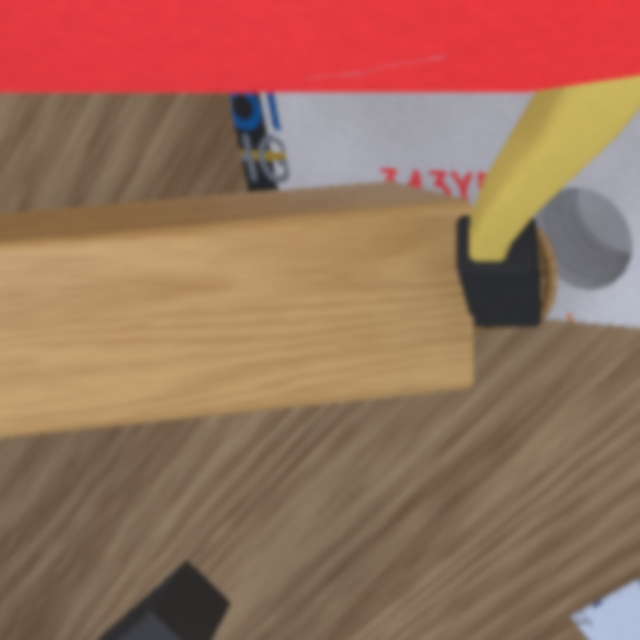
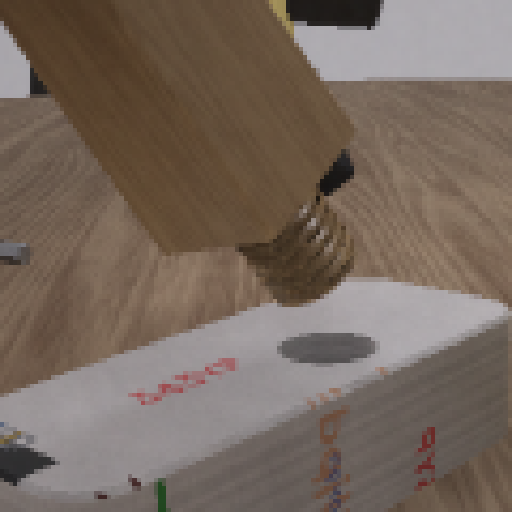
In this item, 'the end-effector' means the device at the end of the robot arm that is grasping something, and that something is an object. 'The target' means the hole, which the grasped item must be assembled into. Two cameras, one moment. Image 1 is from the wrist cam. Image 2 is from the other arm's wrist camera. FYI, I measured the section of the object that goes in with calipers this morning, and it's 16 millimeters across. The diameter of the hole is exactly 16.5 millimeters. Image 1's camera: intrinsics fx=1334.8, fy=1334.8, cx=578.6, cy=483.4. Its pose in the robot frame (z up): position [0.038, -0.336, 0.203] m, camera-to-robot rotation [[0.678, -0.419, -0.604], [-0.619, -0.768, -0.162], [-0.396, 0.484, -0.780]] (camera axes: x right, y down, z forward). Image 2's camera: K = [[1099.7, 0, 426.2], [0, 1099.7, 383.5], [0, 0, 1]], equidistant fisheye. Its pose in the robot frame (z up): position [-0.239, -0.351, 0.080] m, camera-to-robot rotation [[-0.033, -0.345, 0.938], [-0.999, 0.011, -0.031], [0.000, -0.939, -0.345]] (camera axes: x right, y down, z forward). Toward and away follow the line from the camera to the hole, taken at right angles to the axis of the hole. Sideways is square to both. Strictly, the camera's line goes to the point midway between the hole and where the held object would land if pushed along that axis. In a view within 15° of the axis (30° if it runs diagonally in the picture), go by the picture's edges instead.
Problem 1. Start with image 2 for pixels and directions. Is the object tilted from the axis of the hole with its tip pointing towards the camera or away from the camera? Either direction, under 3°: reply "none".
away

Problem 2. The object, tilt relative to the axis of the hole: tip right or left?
right

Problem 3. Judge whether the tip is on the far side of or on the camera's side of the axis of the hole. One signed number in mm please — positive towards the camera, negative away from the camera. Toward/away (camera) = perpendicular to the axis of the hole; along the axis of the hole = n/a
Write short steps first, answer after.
Image 2: tip at (317, 274), hole at (327, 347)
Image 1: tip at (530, 272), hole at (582, 239)
Let g be the gap along the axis, d the offset away from image 2's camera, and s the offset to the right in image 2
s ≈ -1.4 mm
In image 2 it looks 11.4 mm out along the axis: 0.95 g + 0.31 d = 11.4
In image 1 it looks 8.9 mm out along the axis: 0.52 g - 0.86 d - 0.02 s = 8.9
Solving: g = 12.8 mm, d = -2.6 mm
Answer: 2.6
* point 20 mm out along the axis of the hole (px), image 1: (527, 287)
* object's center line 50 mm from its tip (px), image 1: (199, 303)
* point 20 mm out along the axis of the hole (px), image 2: (324, 226)
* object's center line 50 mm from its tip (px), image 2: (135, 15)
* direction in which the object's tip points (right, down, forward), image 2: [0.46, 0.67, 0.58]
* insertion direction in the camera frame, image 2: [0.00, 0.94, 0.35]
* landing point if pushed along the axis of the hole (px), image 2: (319, 352)
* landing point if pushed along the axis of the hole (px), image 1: (565, 242)

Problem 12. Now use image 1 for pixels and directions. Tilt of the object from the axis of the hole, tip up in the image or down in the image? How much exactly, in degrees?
down, 29°

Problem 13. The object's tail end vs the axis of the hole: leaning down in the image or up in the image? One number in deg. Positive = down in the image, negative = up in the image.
-29
